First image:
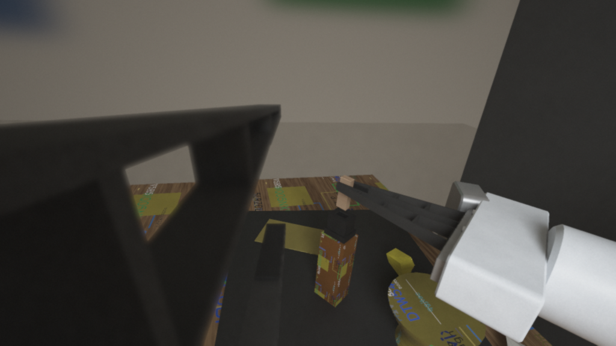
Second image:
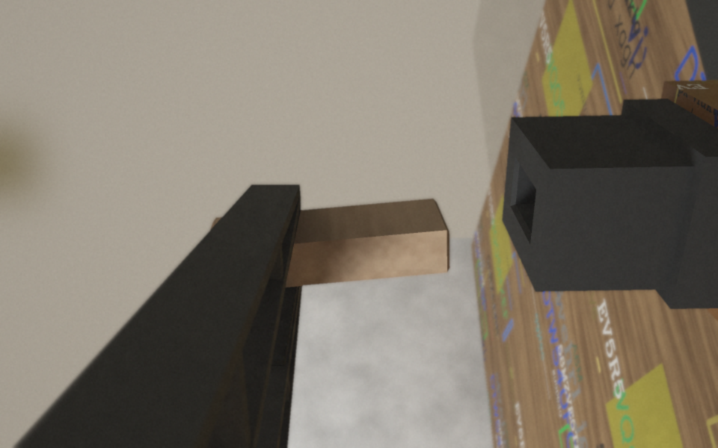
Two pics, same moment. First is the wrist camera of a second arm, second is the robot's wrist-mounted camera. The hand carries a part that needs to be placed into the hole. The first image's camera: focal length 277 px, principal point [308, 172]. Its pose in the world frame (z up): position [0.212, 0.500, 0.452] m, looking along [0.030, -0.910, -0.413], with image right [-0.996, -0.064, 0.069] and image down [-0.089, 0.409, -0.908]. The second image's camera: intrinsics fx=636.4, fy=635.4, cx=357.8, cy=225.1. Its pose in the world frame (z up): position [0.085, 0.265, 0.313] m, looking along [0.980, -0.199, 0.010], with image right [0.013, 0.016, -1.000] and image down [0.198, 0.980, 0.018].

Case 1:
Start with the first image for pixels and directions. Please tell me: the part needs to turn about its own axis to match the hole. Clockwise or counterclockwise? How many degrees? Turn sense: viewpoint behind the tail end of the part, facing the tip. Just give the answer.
clockwise, 1 degree
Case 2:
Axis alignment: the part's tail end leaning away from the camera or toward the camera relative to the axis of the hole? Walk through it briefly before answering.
If it were straight, the part would be seen about 59° from end-on
It's seen about 55° from end-on
Its tail end leans 59 - 55 = 4° toward the camera, so its tip points away from the camera
Final answer: toward
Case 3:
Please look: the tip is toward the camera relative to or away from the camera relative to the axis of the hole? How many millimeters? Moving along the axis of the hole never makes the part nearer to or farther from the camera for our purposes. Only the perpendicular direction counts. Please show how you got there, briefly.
The first image: tip at [342, 207], hole at [342, 214]
The second image: tip at [443, 233], hole at [522, 198]
Let g be the gap along the axis, d the offset away from the first image's camera, and s the offset to the right in the first image
s ≈ -0.9 mm
In the first image it looks 7.6 mm out along the axis: 0.85 g + 0.53 d = 7.6
In the second image it looks 5.2 mm across the axis (down is positive): -0.99 d - 0.11 s = 5.2
Solving: g = 12.2 mm, d = -5.2 mm
Final answer: toward, 5.2 mm
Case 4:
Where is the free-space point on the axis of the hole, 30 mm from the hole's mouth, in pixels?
[345, 190]
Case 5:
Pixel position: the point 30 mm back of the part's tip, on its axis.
[346, 182]
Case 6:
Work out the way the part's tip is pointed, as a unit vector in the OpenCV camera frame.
[-0.08, 0.87, 0.48]
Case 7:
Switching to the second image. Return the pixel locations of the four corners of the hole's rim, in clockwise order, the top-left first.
[515, 161], [534, 192], [529, 238], [511, 204]
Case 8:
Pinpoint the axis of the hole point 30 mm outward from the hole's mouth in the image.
[326, 202]
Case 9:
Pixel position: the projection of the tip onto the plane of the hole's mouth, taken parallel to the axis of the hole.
[522, 232]
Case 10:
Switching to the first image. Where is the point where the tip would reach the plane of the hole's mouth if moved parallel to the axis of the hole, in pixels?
[341, 216]
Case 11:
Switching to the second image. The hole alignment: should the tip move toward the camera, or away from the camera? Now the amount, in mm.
toward, 0.4 mm
